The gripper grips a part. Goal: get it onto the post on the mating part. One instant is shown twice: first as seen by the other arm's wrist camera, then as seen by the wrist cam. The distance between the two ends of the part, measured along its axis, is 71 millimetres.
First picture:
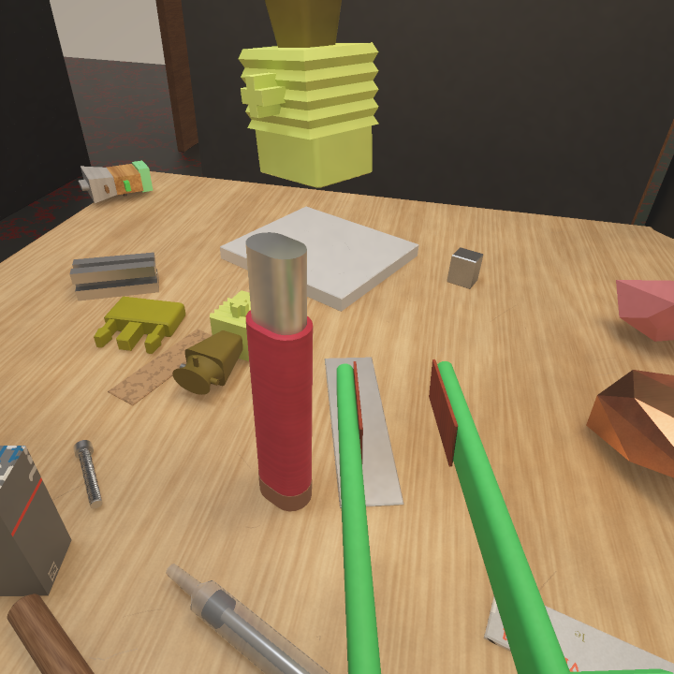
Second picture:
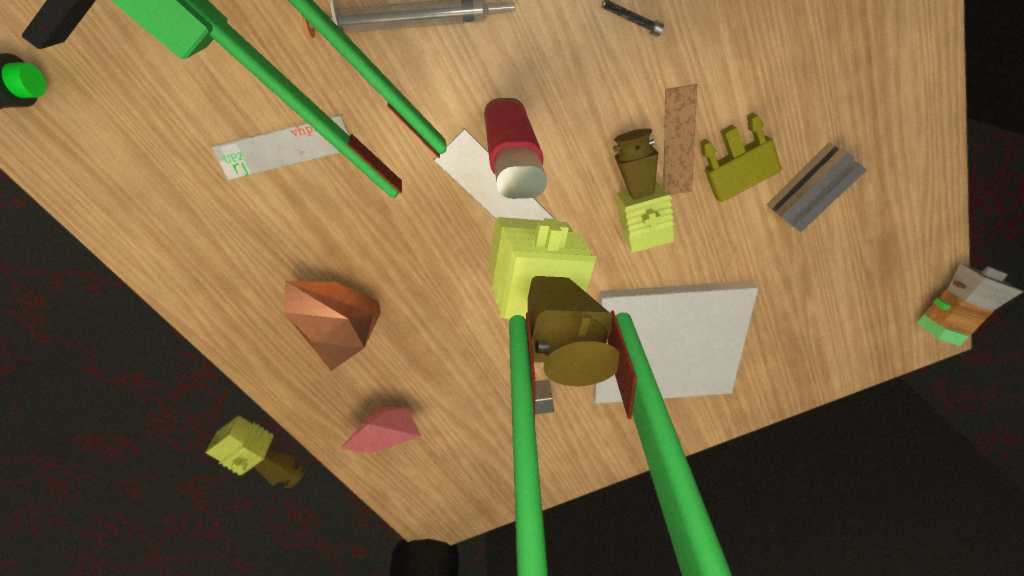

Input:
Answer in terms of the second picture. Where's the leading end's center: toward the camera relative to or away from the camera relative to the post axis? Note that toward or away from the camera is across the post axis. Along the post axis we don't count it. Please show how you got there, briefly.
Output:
The second picture: leading end at (528, 245), post at (522, 182)
The first picture: leading end at (315, 171), post at (276, 245)
Let g be the gap along the axis, d the offset away from the second picture's camera, and s the offset to the right in the second picture
s ≈ -3.2 mm
In the second picture it looks 23.5 mm out along the axis: 0.35 g + 0.94 d + 0.02 s = 23.5
In the first picture it looks 21.6 mm out along the axis: 0.89 g + 0.38 d + 0.24 s = 21.6
Solving: g = 17.2 mm, d = 18.7 mm
Answer: Away
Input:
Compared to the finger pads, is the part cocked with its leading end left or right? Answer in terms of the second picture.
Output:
Left
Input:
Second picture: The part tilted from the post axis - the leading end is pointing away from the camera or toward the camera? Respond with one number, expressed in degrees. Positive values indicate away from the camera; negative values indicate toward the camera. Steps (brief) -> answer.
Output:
If it were straight, the part would be seen about 27° from end-on
It's seen about 30° from end-on
Its back end leans 30 - 27 = 3° away from the camera, so its leading end points toward the camera
Answer: -3
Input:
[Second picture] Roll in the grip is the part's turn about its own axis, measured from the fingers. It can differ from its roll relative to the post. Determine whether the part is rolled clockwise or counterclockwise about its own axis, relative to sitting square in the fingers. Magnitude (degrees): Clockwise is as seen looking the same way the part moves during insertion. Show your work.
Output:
Across its leading end, its midline runs from (491, 243) to (563, 247)
Square in the fingers, that would run from (491, 249) to (564, 241)
So it's rolled about 10° clockwise
Answer: Clockwise, 10°
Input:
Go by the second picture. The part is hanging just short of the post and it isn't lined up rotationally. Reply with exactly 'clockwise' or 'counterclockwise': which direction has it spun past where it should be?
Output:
clockwise
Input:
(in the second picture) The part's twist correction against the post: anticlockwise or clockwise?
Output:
The twist correction is anticlockwise.
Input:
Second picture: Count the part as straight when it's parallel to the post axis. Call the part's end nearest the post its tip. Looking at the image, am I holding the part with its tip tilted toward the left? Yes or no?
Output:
Yes
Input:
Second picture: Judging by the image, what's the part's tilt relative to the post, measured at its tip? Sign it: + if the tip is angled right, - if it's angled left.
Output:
-6°
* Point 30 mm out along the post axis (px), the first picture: (272, 141)
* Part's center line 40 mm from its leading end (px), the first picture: (304, 16)
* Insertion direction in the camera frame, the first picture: [-0.04, 0.80, 0.60]
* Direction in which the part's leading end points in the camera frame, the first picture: [0.05, 0.84, 0.53]
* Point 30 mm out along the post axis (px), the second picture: (529, 212)
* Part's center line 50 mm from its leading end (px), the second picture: (562, 319)
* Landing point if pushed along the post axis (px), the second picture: (524, 226)
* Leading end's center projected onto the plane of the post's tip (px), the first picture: (314, 224)
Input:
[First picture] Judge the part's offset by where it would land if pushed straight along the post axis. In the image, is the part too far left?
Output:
No
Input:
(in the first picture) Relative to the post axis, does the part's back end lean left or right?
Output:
Left
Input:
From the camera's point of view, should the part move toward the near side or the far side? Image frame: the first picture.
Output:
Toward the near side.
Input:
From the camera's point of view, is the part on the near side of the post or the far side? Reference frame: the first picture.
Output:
The far side.
